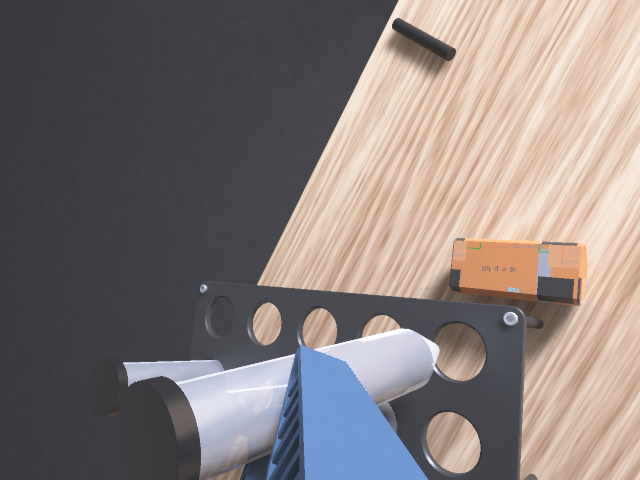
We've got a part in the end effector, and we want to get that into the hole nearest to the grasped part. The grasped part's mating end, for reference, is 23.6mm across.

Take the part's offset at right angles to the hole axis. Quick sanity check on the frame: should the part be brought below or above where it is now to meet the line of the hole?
Below

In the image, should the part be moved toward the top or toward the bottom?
Bottom

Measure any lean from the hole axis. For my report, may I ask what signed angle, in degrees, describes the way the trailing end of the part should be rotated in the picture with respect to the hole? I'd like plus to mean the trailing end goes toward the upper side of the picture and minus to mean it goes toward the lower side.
+9°

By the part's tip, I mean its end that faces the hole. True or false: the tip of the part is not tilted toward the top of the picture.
False

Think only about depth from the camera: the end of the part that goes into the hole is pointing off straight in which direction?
Toward the camera

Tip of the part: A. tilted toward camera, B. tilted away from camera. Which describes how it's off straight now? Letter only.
A

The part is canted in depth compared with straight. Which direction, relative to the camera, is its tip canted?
Toward the camera

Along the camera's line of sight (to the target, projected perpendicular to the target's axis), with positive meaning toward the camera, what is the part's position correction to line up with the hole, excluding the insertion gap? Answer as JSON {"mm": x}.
{"mm": 4}

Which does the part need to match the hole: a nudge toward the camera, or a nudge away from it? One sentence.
It needs a nudge toward the camera.
